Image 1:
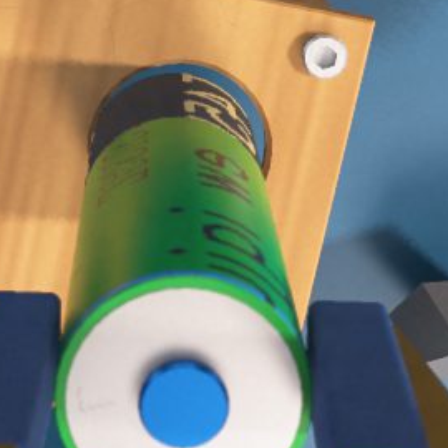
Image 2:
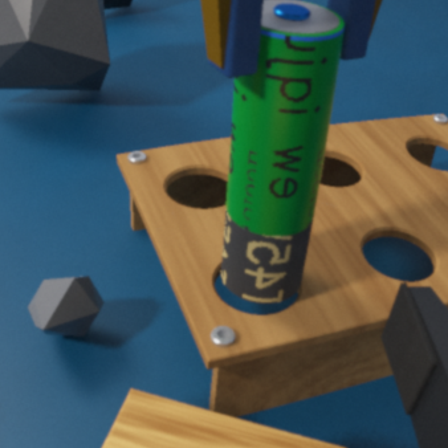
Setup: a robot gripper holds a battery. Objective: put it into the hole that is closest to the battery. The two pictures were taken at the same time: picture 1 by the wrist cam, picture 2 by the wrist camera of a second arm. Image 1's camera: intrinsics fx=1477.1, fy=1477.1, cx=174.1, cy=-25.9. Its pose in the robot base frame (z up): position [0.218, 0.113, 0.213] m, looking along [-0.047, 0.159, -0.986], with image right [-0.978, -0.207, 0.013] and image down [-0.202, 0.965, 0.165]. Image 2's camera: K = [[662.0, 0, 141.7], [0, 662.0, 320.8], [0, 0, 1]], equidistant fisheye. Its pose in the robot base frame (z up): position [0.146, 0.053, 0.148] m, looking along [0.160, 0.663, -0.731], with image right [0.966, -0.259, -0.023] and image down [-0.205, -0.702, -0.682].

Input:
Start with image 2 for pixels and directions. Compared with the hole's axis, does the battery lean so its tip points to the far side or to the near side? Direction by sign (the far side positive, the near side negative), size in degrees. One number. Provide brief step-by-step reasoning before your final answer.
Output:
Tip at (261, 275)
50 mm back along its center line: (282, 102)
If it were straight, that would be at (282, 102)
The difference has a component of 0.0 px to the far side
At about 2.15 px/mm, that's 0.0 / 2.15 = 0.0 mm
Its tail end leans asin(0.0 / 50) = 0° that way
=> 0

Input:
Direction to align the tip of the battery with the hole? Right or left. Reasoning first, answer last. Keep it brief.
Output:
Tip at (261, 275), hole at (257, 282)
Gap along the axis ≈ 2.1 mm
Pushed straight in, it lands at (260, 281)
Its miss has a component of 3.0 px right
Scale that way ≈ 3.84 px/mm
Offset = 3.0 / 3.84 = 0.8 mm
=> Left

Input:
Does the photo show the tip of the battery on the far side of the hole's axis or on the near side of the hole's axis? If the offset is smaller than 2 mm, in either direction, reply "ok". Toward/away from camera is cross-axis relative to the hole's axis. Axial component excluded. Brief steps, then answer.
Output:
Image 2: tip at (261, 275), hole at (257, 282)
Image 1: tip at (173, 152), hole at (179, 149)
Let g be the gap along the axis, d the offset away from image 2's camera, and s the offset to the right in image 2
s ≈ 0.8 mm
In image 2 it looks 1.8 mm out along the axis: 0.73 g + 0.68 d = 1.8
In image 1 it looks -0.9 mm across the axis (right is positive): -0.68 d - 0.73 s = -0.9
Solving: g = 2.0 mm, d = 0.5 mm
=> ok

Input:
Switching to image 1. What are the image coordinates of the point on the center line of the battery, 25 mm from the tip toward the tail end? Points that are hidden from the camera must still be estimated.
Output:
(175, 217)

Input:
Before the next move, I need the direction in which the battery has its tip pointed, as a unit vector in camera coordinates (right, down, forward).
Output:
[-0.01, -0.17, 0.99]

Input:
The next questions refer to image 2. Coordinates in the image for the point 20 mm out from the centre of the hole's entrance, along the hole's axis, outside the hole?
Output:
(265, 221)

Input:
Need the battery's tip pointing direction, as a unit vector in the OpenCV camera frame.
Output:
[0.02, 0.68, 0.73]

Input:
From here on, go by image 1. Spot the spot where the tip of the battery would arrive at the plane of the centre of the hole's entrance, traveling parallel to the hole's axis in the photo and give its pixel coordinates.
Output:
(172, 148)
